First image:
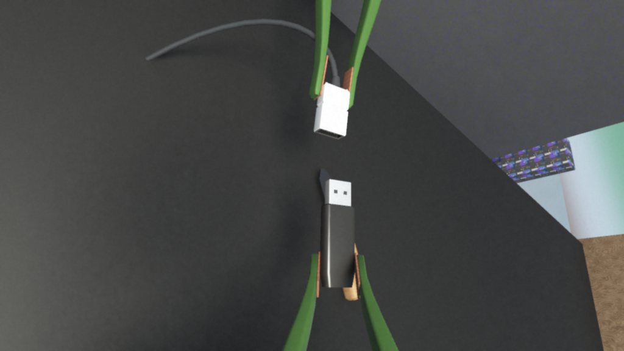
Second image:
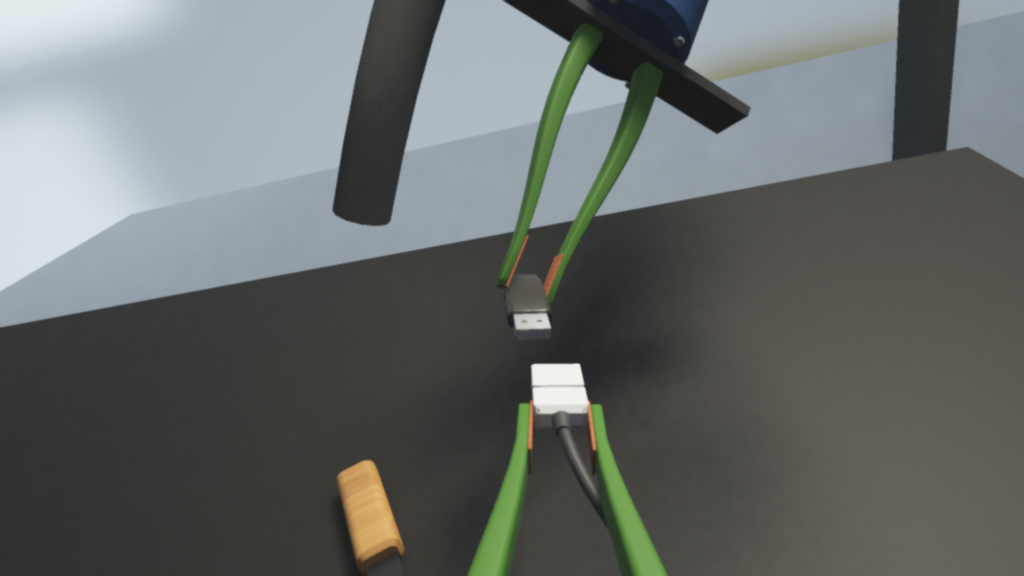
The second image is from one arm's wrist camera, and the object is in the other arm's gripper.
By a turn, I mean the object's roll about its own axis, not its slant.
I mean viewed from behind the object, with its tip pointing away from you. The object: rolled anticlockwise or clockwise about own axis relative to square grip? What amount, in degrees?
Clockwise, 29°

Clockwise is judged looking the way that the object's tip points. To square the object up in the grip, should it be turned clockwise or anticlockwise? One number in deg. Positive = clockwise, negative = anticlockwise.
-29

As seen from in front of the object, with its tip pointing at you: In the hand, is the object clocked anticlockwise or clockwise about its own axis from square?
Anticlockwise

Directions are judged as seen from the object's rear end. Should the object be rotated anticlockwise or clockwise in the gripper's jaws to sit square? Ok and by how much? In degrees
Anticlockwise, 29°
